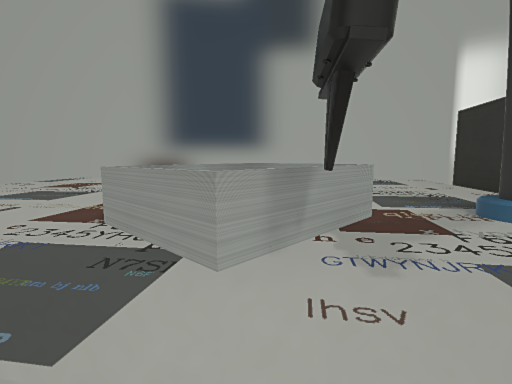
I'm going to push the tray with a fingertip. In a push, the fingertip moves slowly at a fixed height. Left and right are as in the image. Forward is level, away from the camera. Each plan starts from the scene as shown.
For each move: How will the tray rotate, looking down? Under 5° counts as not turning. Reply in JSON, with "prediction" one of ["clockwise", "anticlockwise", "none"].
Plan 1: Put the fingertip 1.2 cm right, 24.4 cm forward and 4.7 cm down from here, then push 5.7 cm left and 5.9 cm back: {"prediction": "anticlockwise"}
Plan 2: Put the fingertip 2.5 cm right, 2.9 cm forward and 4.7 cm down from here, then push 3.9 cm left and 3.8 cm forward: {"prediction": "none"}
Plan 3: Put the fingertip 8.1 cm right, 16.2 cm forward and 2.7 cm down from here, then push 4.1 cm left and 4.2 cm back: {"prediction": "clockwise"}
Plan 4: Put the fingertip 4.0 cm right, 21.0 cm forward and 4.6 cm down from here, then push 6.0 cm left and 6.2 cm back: {"prediction": "none"}
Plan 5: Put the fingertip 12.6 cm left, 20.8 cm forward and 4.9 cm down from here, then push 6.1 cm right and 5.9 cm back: {"prediction": "clockwise"}
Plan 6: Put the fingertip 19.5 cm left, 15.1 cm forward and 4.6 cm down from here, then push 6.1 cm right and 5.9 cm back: {"prediction": "anticlockwise"}
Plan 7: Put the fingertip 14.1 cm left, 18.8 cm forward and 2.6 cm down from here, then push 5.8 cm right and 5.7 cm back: {"prediction": "none"}
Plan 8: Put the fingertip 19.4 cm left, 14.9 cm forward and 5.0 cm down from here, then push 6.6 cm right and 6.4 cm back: {"prediction": "anticlockwise"}
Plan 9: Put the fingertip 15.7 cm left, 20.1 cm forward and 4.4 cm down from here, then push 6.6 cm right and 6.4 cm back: {"prediction": "none"}
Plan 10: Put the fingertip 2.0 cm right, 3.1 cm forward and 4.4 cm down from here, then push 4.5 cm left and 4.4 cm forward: {"prediction": "none"}
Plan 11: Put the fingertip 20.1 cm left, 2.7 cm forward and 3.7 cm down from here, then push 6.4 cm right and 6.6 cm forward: {"prediction": "clockwise"}
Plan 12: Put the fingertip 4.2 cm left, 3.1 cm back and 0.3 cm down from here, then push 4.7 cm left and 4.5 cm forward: {"prediction": "clockwise"}
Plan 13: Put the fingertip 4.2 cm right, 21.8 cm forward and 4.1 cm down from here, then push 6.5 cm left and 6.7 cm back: {"prediction": "none"}
